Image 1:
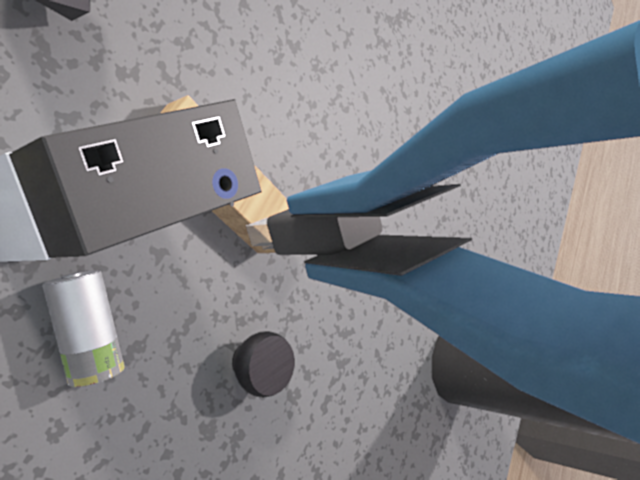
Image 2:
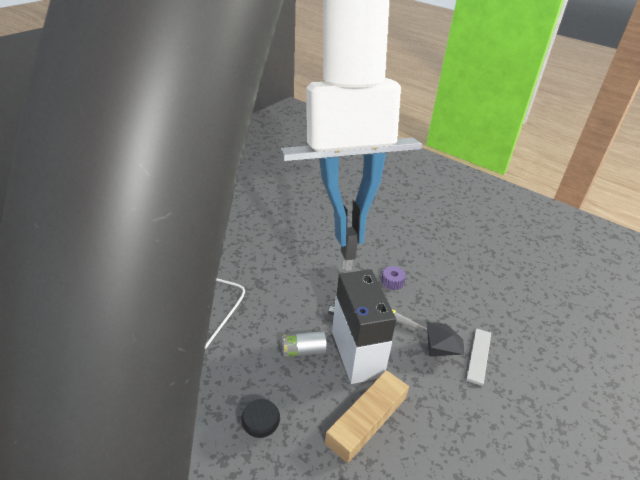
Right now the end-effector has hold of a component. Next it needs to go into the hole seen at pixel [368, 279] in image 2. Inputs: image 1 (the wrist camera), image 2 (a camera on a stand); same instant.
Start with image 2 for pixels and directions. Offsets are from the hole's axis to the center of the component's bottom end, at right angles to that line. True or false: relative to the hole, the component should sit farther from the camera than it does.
True
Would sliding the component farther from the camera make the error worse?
No
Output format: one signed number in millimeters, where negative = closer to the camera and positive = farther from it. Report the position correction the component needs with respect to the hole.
34.1
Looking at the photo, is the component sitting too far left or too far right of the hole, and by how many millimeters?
Too far left, 24.3 mm
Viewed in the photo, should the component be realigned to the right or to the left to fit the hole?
Right
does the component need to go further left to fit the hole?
no
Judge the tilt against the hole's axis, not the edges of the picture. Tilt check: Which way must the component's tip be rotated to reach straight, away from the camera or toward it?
The tip must be rotated 4° away from the camera.
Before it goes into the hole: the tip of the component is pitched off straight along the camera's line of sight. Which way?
Toward the lens
